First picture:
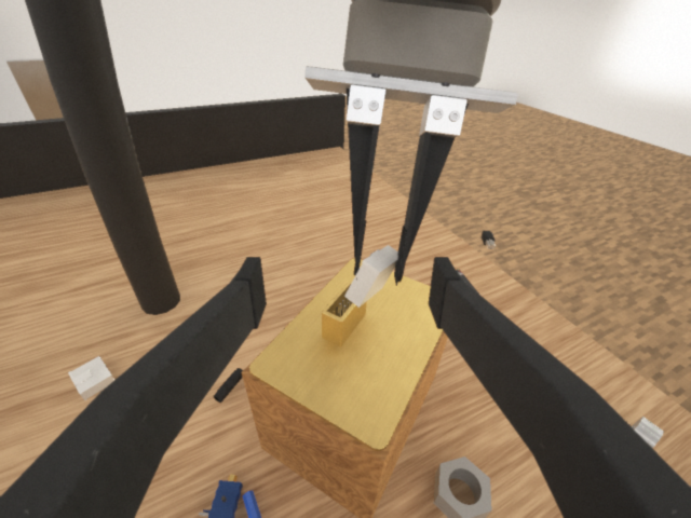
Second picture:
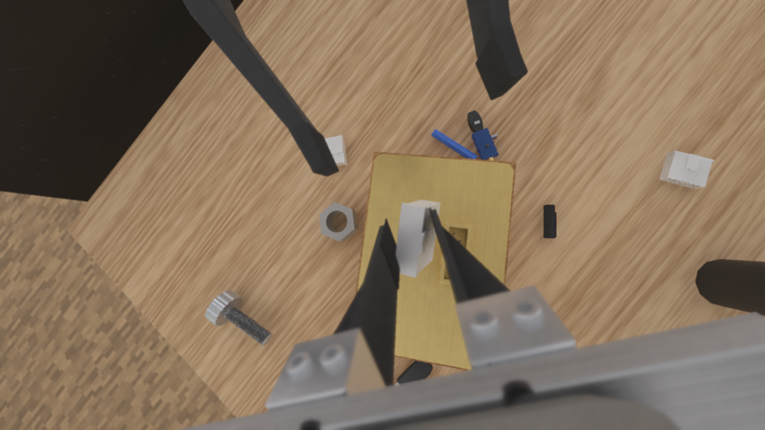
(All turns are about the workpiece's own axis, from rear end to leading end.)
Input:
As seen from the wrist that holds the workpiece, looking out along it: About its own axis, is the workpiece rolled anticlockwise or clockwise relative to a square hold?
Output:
Clockwise
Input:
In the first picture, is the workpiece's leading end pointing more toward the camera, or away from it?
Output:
Away
